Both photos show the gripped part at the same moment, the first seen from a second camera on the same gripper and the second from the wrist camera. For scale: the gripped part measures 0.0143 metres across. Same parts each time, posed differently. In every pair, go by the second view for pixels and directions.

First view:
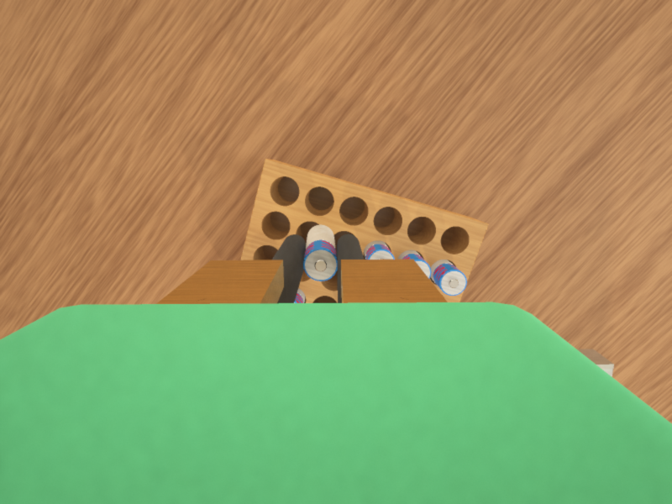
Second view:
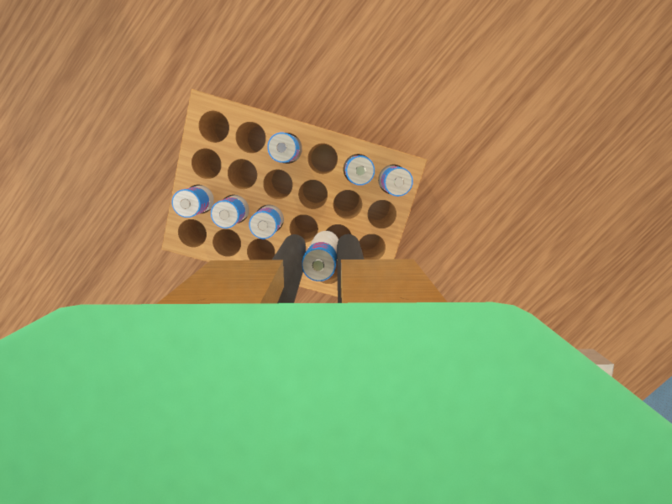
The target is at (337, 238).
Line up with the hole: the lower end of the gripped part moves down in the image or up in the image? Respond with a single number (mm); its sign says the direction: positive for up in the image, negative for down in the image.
1
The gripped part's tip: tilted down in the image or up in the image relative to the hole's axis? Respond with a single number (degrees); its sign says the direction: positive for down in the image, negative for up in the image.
3

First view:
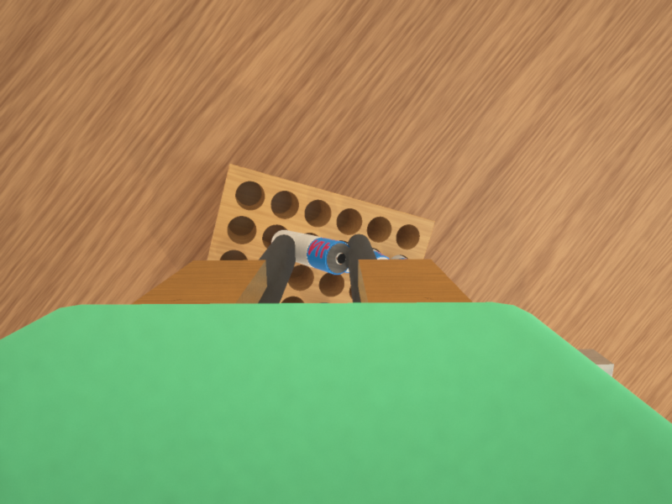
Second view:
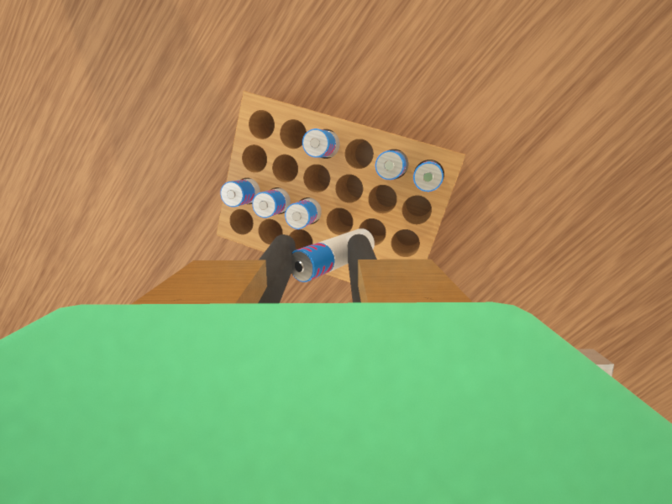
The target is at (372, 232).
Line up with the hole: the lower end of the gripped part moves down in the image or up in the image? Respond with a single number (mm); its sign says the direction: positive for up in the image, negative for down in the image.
1
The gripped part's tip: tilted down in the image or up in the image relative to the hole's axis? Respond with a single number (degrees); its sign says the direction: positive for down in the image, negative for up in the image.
-2

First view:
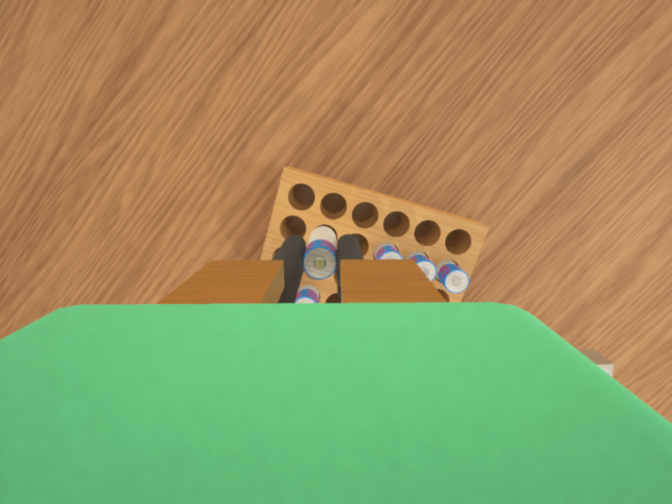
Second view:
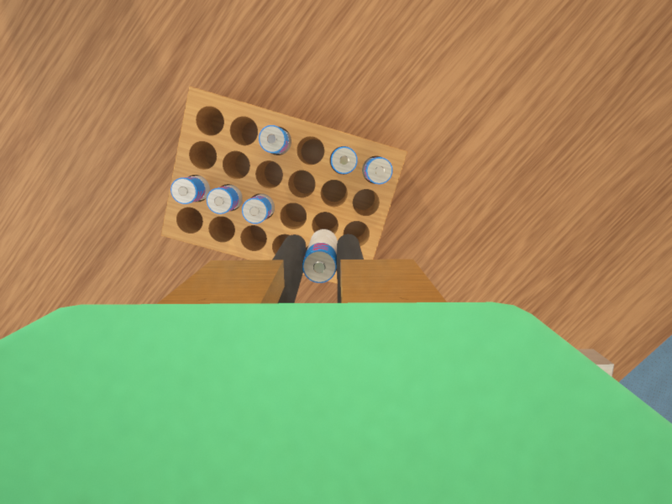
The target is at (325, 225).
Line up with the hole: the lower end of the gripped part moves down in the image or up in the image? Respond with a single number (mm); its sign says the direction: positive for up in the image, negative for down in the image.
5
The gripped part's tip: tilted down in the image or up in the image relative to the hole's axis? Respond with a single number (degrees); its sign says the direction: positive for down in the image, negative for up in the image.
0

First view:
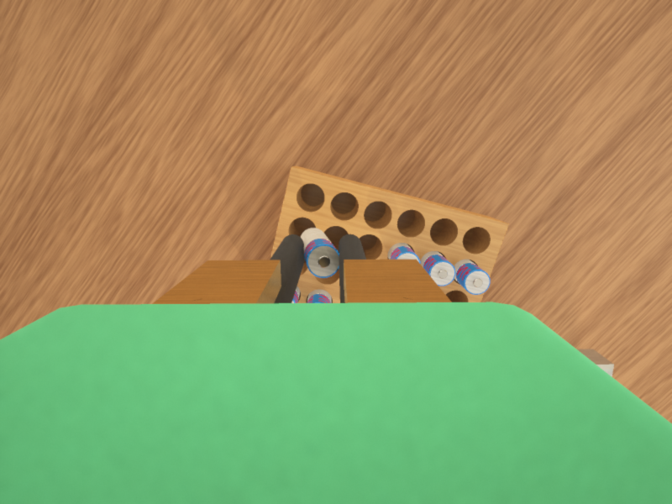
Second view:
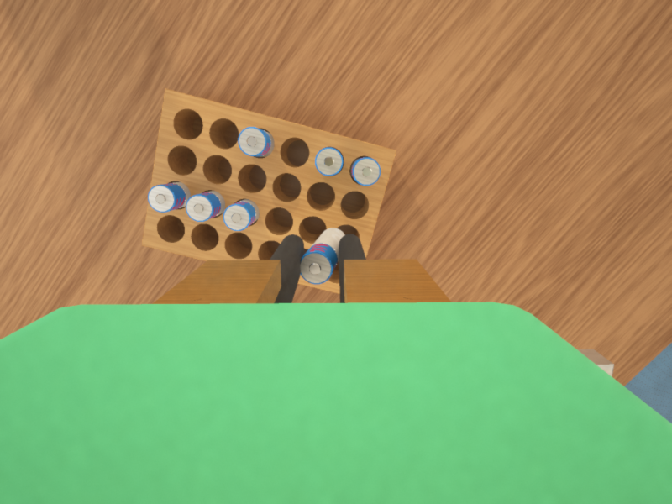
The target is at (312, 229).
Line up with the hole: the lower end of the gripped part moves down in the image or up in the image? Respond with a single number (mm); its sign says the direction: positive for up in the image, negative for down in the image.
3
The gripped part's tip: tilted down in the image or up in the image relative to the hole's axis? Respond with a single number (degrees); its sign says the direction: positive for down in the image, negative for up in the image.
-2

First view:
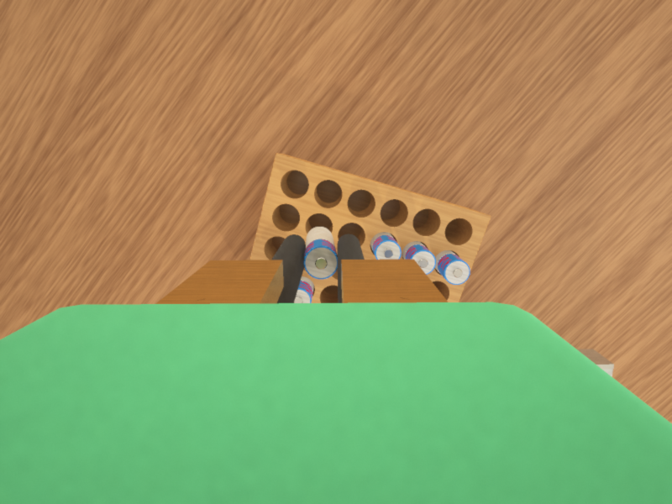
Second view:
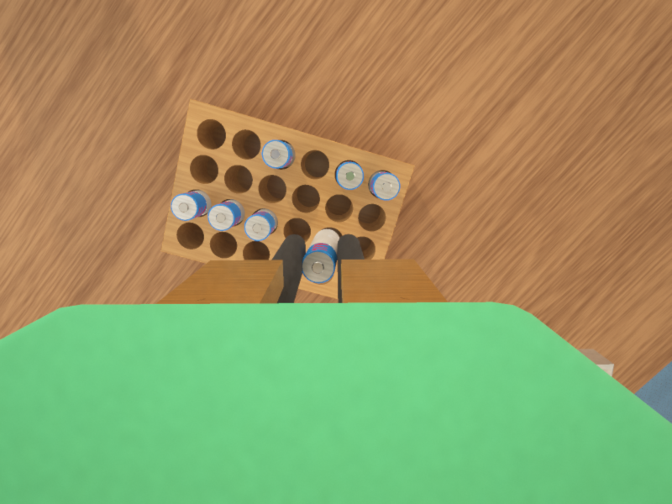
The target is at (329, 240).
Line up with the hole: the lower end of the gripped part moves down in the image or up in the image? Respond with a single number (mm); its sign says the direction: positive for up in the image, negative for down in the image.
-3
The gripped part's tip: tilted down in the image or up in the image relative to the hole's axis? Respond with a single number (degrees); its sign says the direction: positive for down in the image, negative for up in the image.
0
